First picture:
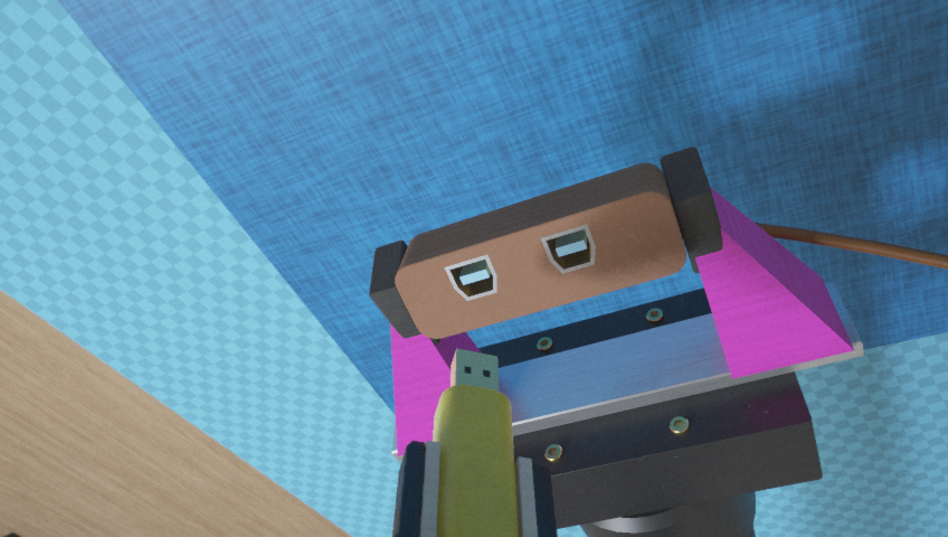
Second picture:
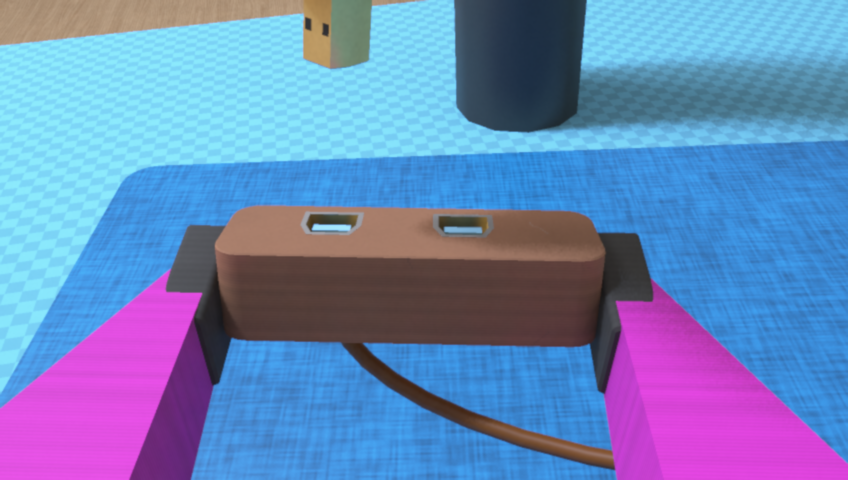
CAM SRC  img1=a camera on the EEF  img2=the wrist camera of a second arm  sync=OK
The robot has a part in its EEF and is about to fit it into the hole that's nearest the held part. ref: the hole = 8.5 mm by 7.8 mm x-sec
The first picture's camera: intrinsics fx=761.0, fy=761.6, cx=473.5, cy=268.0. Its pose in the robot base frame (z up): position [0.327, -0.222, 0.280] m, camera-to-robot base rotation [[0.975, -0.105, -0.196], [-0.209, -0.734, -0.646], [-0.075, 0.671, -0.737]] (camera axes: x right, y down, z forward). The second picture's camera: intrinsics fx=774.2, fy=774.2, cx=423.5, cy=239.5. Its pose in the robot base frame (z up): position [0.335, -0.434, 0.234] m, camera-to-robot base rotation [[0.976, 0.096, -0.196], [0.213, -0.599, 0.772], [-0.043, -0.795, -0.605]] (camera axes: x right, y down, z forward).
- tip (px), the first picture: (472,365)
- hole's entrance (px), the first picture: (474,279)
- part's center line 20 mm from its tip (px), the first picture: (472,444)
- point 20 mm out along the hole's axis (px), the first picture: (462,329)
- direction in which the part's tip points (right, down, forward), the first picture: [0.00, -0.56, 0.83]
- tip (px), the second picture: (333,59)
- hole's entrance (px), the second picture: (331,223)
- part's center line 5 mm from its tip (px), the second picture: (334,27)
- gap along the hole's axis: 29 mm
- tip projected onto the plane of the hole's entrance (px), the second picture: (340,231)
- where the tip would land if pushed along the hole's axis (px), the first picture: (487,289)
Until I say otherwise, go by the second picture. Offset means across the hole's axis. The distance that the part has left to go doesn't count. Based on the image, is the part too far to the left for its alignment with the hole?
No
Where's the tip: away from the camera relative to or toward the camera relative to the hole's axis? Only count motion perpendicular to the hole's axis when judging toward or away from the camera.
toward
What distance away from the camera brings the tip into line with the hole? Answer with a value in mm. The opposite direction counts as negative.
4
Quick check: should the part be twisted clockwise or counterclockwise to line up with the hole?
counterclockwise
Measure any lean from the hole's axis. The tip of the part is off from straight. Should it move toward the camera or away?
toward
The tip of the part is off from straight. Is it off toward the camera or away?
away
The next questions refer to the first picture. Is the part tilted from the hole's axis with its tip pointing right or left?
left
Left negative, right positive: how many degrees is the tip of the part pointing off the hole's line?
-7°
